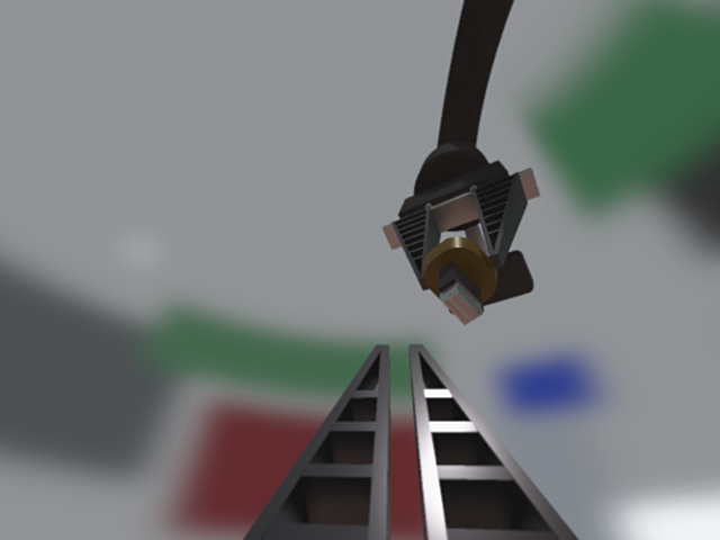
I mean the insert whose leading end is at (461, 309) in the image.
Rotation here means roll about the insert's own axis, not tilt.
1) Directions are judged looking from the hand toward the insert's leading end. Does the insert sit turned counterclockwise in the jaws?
no
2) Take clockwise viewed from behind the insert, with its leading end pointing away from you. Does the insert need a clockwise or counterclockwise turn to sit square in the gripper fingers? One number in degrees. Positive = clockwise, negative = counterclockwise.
-20
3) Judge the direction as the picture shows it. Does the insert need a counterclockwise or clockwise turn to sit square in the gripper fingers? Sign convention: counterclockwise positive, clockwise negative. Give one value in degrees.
-20
